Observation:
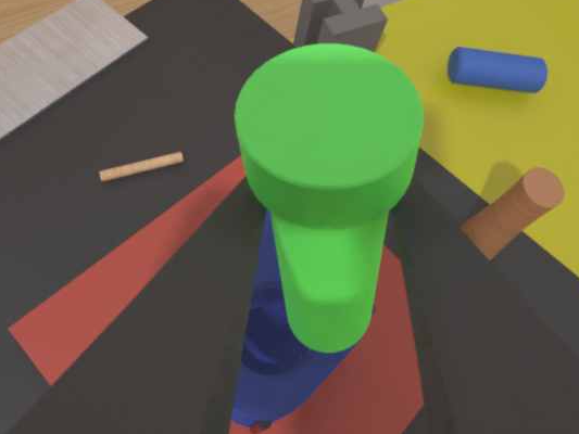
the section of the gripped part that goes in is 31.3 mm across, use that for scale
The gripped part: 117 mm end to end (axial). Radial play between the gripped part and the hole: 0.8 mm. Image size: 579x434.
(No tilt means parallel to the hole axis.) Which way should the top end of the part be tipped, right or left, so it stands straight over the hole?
It should be tipped right.
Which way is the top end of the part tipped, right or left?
It's tipped left.
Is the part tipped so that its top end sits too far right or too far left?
left
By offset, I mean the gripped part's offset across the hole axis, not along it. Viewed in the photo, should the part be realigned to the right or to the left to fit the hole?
Left
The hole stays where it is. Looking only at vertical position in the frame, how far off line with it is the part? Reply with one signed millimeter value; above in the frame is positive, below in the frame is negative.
+4.8 mm
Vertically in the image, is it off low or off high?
High
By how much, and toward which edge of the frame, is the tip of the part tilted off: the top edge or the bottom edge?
7° toward the bottom edge
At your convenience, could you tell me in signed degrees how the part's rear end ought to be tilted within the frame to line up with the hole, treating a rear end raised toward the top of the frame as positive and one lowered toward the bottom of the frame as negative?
-7°
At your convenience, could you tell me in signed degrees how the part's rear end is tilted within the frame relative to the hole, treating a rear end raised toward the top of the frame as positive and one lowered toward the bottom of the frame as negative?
+7°
